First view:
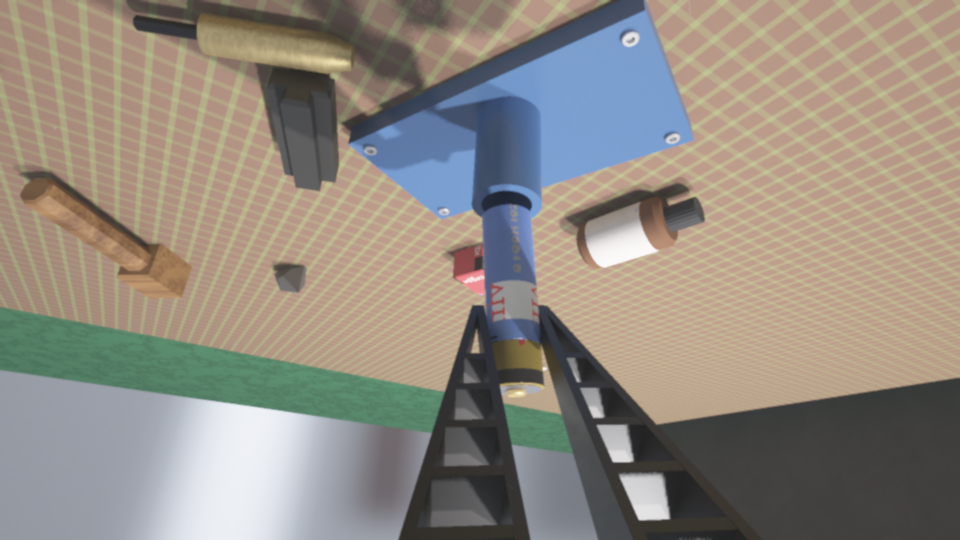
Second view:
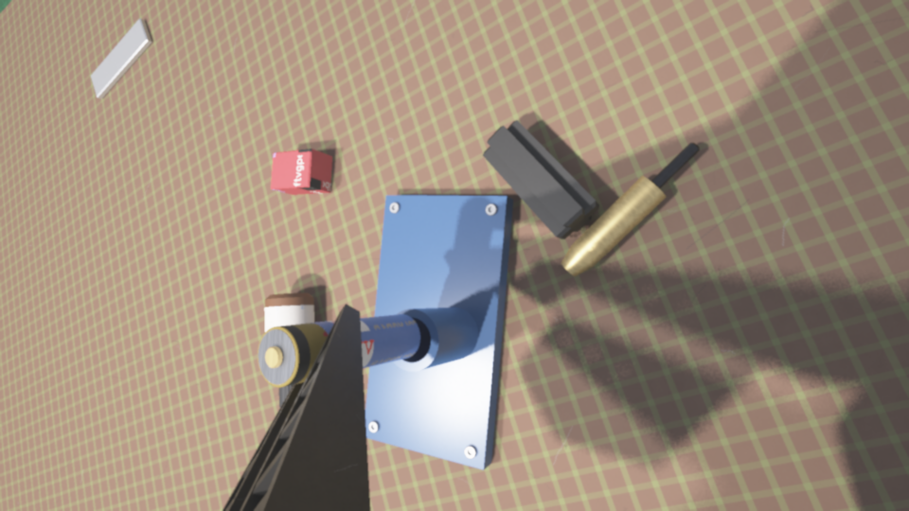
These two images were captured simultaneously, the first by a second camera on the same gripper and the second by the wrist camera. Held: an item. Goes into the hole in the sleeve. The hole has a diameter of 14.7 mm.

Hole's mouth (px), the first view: [506, 205]
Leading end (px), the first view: [506, 216]
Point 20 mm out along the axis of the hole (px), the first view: [504, 267]
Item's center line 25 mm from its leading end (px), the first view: [510, 296]
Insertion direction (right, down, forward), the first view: [0.05, -0.89, 0.45]
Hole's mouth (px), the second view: [411, 340]
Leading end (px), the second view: [402, 336]
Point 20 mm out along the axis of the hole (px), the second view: [375, 345]
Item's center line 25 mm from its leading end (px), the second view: [349, 344]
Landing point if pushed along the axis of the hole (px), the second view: [406, 335]
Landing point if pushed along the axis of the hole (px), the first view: [506, 209]
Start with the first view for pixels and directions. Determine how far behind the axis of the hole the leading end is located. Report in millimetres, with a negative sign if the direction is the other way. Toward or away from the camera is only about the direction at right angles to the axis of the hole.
2
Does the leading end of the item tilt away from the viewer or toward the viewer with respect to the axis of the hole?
Toward
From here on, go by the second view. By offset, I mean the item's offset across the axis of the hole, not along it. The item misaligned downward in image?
No
